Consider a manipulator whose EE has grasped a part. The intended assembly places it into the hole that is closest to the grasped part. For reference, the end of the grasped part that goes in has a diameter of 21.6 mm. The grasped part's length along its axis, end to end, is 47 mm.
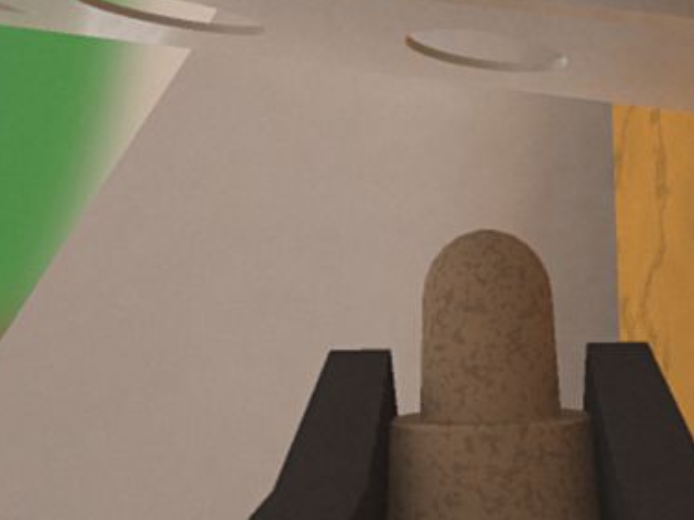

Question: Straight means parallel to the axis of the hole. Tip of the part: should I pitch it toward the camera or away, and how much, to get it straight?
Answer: Toward, 16°
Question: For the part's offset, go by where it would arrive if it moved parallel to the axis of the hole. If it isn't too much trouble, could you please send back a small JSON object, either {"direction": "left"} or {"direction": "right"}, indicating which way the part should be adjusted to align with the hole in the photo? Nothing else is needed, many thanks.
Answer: {"direction": "left"}
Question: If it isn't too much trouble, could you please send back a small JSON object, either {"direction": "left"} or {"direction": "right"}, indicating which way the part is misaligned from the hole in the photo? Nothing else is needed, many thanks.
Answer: {"direction": "right"}
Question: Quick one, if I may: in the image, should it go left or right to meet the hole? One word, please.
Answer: left
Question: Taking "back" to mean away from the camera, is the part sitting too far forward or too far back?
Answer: too far back
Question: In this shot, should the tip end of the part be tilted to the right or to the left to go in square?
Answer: It should be tilted to the right.
